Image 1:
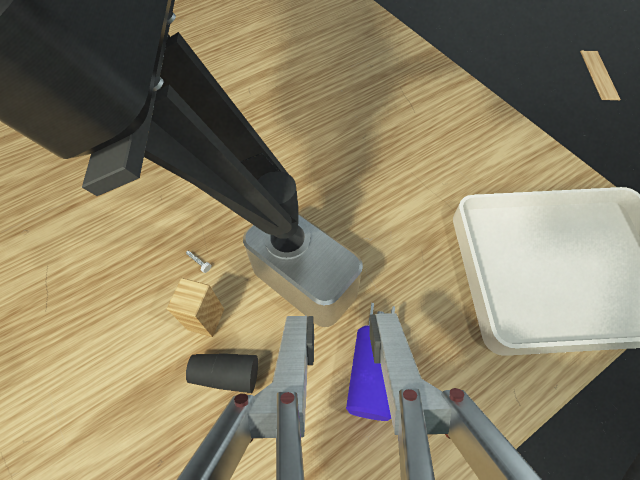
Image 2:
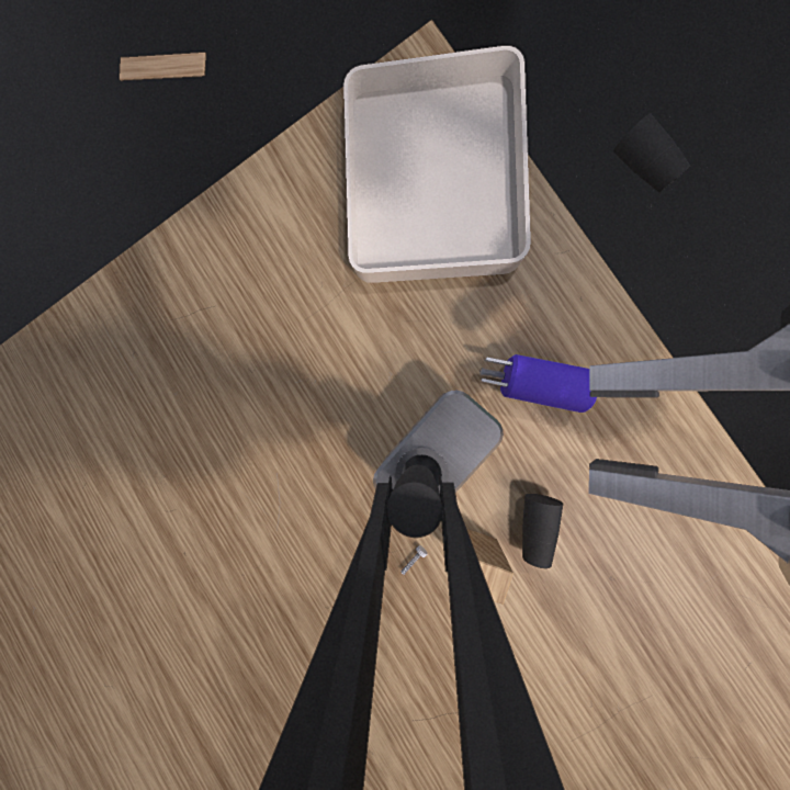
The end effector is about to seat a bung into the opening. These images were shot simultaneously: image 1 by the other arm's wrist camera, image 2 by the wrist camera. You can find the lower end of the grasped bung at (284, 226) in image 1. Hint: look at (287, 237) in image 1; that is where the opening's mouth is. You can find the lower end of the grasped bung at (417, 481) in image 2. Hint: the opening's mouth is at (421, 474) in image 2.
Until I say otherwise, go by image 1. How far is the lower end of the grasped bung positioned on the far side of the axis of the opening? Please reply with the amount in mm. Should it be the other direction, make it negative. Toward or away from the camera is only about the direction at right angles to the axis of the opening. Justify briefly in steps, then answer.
Image 1: tip at (284, 226), opening at (287, 237)
Image 2: tip at (417, 481), opening at (421, 474)
Let g be the gap along the axis, d the offset away from image 1's camera, and s the offset to the right in image 1
s ≈ -0.9 mm
In image 1 it looks 6.3 mm out along the axis: 0.51 g + 0.86 d = 6.3
In image 2 it looks -1.8 mm across the axis (right is positive): -0.97 d - 0.22 s = -1.8
Solving: g = 8.9 mm, d = 2.1 mm
Final answer: 2.1

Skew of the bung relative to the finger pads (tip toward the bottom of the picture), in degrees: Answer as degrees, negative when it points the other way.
1

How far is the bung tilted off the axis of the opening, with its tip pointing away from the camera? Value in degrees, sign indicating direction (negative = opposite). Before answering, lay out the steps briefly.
Tip at (284, 226)
30 mm back along its center line: (277, 196)
If it were straight, that would be at (279, 196)
The difference has a component of 0.5 px further from the camera
At about 1.56 px/mm, that's 0.5 / 1.56 = 0.3 mm
Its rear end leans asin(0.3 / 30) = 1° that way, so its tip points nearer to the camera
Final answer: -1

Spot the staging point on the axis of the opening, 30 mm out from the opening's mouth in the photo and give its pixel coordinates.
(283, 209)

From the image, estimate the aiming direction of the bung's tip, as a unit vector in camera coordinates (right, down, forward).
[0.05, 0.50, 0.87]

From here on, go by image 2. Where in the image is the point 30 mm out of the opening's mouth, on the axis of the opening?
(420, 491)

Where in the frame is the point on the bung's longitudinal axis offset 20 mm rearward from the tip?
(416, 494)

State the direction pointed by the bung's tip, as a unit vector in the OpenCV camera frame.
[0.11, -0.03, 0.99]

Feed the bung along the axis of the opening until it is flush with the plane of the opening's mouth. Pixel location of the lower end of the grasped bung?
(418, 476)

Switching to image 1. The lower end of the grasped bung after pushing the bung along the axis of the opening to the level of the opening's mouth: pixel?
(285, 234)
